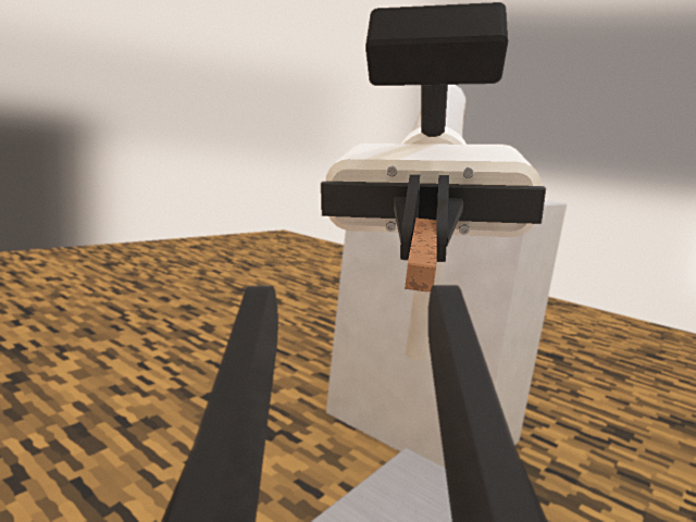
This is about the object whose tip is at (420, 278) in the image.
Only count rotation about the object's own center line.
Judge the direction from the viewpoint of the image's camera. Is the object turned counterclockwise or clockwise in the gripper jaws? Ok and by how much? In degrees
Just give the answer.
clockwise, 5°
